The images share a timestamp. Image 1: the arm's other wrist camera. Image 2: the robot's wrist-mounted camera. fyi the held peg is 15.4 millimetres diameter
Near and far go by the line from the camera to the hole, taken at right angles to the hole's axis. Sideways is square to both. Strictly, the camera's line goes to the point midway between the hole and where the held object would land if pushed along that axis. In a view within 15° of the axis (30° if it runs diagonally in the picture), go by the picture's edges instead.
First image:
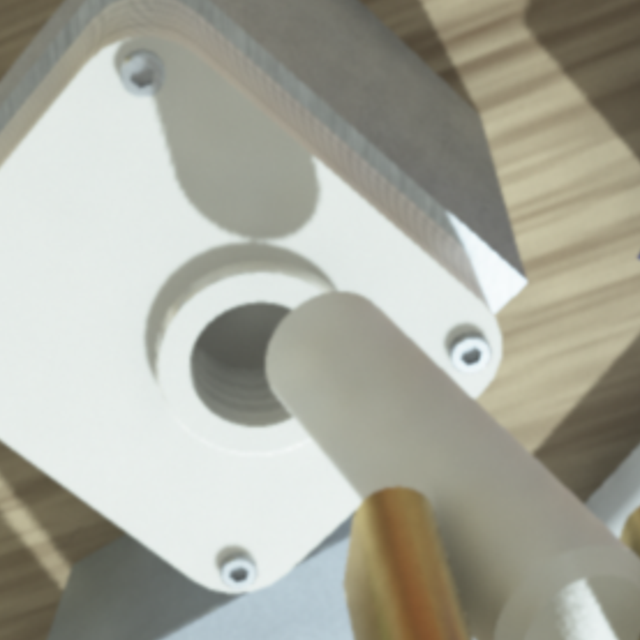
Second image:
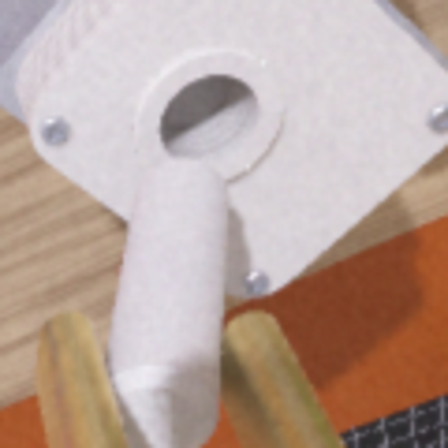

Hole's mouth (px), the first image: (258, 366)
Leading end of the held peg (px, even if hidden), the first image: (322, 347)
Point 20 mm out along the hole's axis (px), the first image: (266, 442)
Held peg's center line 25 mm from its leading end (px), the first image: (412, 444)
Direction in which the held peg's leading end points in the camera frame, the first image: [-0.27, -0.52, 0.81]
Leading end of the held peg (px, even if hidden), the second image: (181, 195)
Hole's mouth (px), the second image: (209, 121)
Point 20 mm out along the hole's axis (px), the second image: (243, 176)
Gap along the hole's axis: 11.0 mm
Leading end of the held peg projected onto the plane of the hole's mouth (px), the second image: (166, 164)
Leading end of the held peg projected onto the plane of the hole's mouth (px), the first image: (315, 308)

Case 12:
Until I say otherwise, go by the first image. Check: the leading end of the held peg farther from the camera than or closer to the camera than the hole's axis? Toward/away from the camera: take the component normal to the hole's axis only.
Closer

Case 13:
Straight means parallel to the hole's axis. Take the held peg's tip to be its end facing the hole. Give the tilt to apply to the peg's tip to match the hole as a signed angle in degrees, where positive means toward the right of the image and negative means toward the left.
+17°
